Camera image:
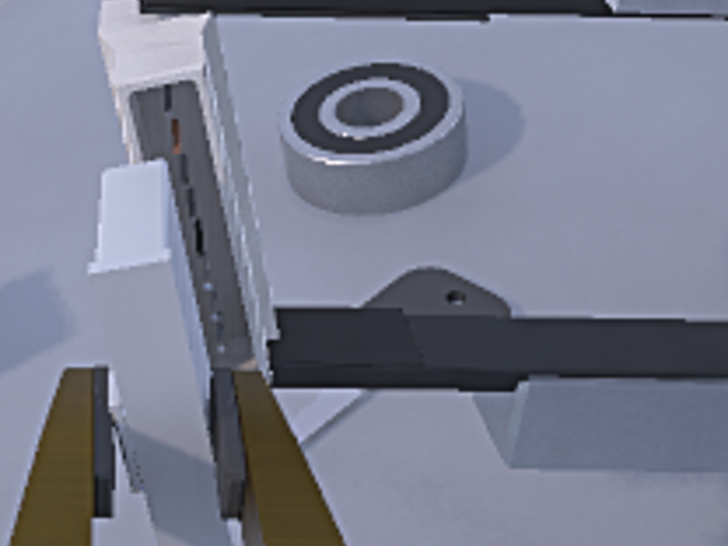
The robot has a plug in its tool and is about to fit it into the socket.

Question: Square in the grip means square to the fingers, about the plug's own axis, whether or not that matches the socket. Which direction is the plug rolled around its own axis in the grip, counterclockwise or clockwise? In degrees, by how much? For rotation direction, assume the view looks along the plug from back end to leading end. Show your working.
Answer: Across its leading end, its midline runs from (137, 320) to (198, 309)
Square in the fingers, that would run from (136, 313) to (198, 315)
So it's rolled about 14° counterclockwise
Final answer: 14 degrees counterclockwise
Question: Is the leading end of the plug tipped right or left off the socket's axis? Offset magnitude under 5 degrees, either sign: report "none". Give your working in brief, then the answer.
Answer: Leading end at (167, 314)
20 mm back along its center line: (170, 421)
If it were straight, that would be at (170, 421)
The difference has a component of 0.0 px left
At about 10.48 px/mm, that's 0.0 / 10.48 = 0.0 mm
Its back end leans asin(0.0 / 20) = 0° that way
Final answer: none
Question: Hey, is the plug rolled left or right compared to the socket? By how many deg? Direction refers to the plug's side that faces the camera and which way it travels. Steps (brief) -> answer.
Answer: Across its leading end, its midline runs from (137, 320) to (198, 309)
Matched to the socket, that would run from (137, 320) to (197, 309)
So it's rolled about 1° right
Final answer: 1 degree right
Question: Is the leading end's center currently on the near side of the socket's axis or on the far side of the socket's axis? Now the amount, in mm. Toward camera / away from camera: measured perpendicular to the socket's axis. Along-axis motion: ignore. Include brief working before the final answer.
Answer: Leading end at (167, 314), socket at (197, 243)
Gap along the axis ≈ 3.8 mm
Pushed straight in, it lands at (167, 297)
Its miss has a component of 52.5 px to the far side
Scale that way ≈ 8.0 px/mm
Offset = 52.5 / 8.0 = 6.6 mm
Final answer: 6.6 mm to the far side
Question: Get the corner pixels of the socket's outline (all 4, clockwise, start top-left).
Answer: (126, 92), (195, 77), (259, 377), (198, 388)
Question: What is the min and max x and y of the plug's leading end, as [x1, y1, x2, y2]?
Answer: [101, 157, 226, 453]
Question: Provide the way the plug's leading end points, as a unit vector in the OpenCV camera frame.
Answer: [0.04, -0.51, 0.86]
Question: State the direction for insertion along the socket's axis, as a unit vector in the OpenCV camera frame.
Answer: [0.04, -0.51, 0.86]
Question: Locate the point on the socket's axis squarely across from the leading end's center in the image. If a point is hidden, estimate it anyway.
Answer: (198, 260)
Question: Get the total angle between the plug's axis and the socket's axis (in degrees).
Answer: 0
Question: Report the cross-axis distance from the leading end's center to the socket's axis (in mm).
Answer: 7.4
